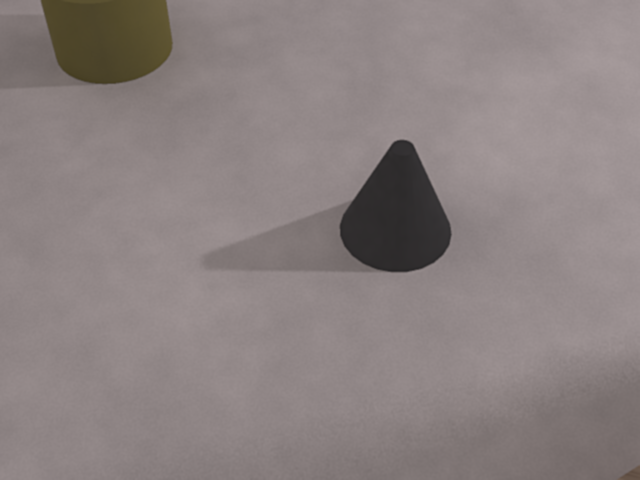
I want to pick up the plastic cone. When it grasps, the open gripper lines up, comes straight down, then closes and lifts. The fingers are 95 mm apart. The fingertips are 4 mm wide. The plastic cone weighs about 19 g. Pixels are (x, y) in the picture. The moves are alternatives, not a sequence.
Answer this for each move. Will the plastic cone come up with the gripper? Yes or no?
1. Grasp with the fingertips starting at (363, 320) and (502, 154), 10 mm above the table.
No
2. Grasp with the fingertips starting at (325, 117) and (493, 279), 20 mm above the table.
Yes
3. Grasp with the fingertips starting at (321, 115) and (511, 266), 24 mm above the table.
Yes
